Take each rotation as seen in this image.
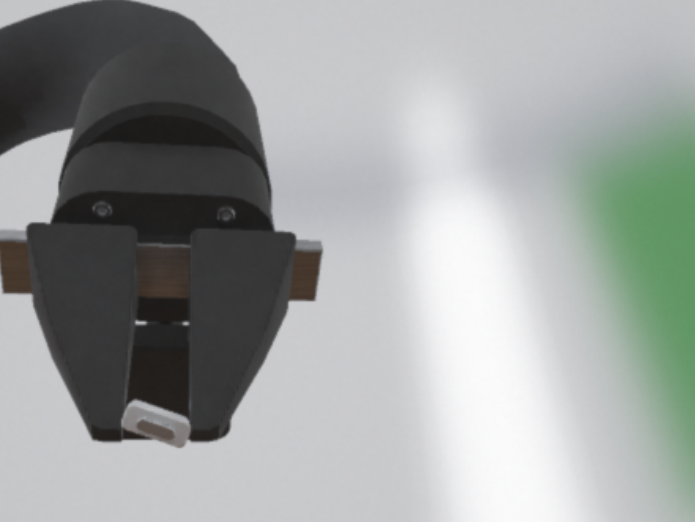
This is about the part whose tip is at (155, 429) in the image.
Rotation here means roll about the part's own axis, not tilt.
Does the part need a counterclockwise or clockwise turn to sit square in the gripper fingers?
Counterclockwise
